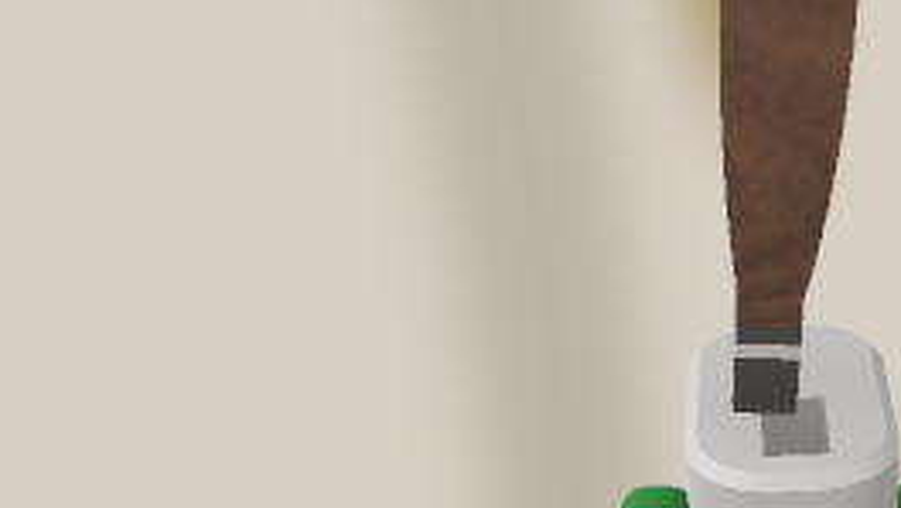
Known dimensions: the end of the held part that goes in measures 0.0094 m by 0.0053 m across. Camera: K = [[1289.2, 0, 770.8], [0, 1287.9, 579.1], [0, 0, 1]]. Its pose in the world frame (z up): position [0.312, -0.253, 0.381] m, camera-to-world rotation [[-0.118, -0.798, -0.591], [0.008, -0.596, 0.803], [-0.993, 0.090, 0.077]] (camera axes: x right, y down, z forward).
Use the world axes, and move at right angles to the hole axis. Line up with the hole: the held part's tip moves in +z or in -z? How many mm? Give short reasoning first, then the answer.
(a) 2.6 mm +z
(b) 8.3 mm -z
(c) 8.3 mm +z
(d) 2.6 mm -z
Move right ≈ 2.5 mm, along [-0.08, 0.02, -1.00]
Move away from the camera ≈ -4.3 mm, along [0.00, 1.00, 0.02]
z: 2.5 × -1.0 + -4.3 × 0.02 = -2.6 mm
Answer: d
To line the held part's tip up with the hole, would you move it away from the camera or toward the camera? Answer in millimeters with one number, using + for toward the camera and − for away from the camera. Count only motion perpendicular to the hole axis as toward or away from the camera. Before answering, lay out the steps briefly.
Tip at [763, 388], hole at [794, 425]
Gap along the axis ≈ 1.3 mm
Pushed straight in, it lands at [764, 402]
Its miss has a component of 24.9 px away from the camera
Scale that way ≈ 5.74 px/mm
Offset = 24.9 / 5.74 = 4.3 mm
Answer: 4.3
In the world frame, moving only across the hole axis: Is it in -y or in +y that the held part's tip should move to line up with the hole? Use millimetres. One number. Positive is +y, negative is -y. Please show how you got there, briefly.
Move right ≈ 2.5 mm, along [-0.08, 0.02, -1.00]
Move away from the camera ≈ -4.3 mm, along [0.00, 1.00, 0.02]
y: 2.5 × 0.02 + -4.3 × 1.0 = -4.2 mm
Answer: -4.2
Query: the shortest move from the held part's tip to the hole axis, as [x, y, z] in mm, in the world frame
[-0.2, -4.3, -2.6]
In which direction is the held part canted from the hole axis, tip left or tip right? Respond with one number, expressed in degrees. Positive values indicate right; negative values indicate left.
-5
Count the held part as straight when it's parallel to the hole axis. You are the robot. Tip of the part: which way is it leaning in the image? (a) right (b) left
b
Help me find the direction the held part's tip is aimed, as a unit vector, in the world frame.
[-0.99, 0.00, 0.16]
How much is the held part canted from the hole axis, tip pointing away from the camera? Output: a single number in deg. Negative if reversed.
0
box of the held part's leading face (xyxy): [734, 363, 794, 414]
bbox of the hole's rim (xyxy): [760, 397, 830, 456]
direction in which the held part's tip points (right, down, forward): [-0.05, 0.80, 0.59]
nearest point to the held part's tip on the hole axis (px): [794, 411]
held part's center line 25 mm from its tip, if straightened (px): [751, 90]
